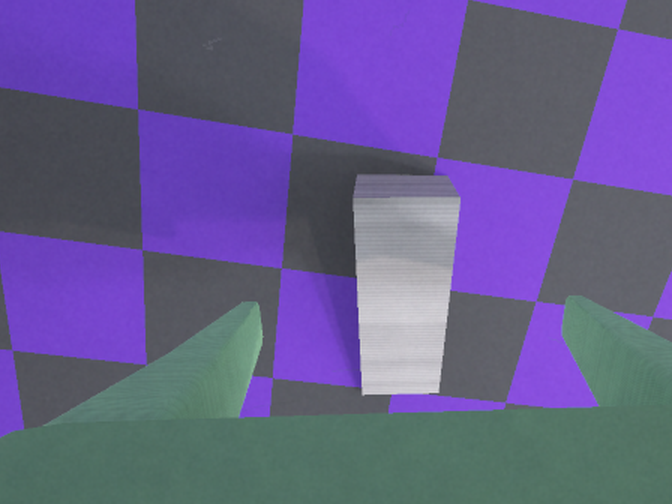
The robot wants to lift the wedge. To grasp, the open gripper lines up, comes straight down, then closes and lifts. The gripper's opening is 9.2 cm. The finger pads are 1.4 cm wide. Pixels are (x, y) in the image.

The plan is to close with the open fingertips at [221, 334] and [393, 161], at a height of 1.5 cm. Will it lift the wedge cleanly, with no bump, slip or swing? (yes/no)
no
